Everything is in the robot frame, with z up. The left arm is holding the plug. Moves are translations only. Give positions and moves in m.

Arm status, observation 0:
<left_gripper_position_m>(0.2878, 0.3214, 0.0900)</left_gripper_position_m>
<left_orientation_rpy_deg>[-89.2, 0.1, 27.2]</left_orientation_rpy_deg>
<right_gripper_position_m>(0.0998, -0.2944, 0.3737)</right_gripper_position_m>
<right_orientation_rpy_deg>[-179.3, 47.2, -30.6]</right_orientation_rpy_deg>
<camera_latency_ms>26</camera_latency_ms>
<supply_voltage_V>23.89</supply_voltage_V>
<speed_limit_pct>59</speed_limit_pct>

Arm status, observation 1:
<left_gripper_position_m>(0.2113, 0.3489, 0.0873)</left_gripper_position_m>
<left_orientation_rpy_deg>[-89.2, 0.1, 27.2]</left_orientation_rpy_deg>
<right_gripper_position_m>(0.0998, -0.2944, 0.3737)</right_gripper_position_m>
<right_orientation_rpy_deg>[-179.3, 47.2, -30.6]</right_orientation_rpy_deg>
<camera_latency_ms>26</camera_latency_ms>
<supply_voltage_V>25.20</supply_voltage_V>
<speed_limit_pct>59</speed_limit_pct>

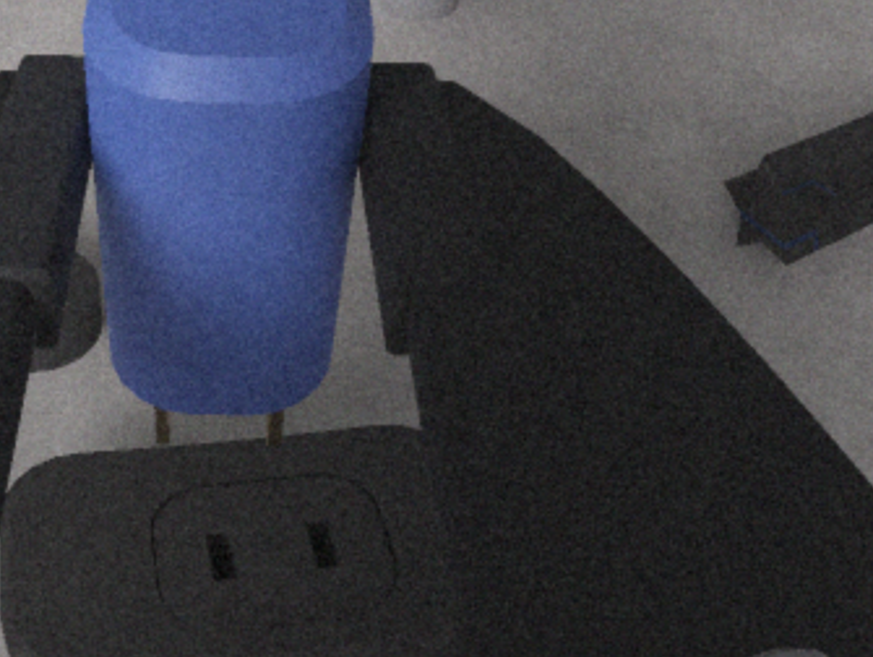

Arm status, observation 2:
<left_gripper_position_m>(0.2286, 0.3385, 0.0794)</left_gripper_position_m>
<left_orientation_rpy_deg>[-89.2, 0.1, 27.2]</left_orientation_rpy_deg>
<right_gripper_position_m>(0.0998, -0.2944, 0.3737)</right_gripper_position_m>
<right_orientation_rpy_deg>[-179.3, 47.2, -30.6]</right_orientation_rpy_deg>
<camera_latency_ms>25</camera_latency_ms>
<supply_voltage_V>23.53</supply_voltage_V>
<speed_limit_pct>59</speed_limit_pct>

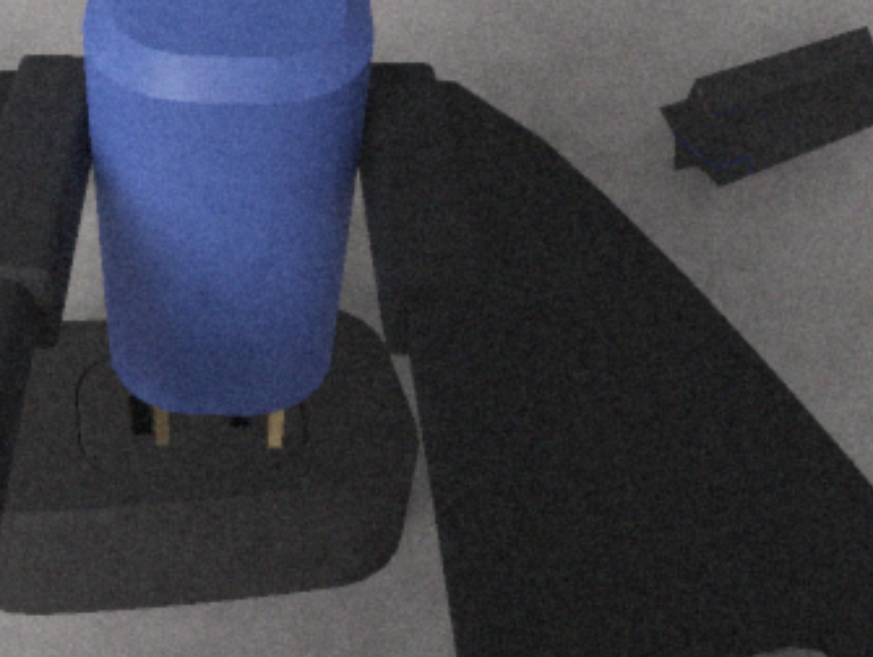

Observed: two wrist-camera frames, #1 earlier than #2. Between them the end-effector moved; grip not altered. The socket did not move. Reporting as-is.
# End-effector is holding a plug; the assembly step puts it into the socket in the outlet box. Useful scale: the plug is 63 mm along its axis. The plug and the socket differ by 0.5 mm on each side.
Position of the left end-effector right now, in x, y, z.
(0.2286, 0.3385, 0.0794)

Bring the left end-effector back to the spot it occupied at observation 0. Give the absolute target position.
(0.2878, 0.3214, 0.0900)

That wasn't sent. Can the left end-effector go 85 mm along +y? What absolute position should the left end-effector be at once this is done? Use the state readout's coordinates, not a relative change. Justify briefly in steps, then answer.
Now at (0.2286, 0.3385, 0.0794)
Move by (0.0000, 0.0850, 0.0000)
x: 0.2286 + 0.0000 = 0.2286
y: 0.3385 + 0.0850 = 0.4235
z: 0.0794 + 0.0000 = 0.0794
Answer: (0.2286, 0.4235, 0.0794)
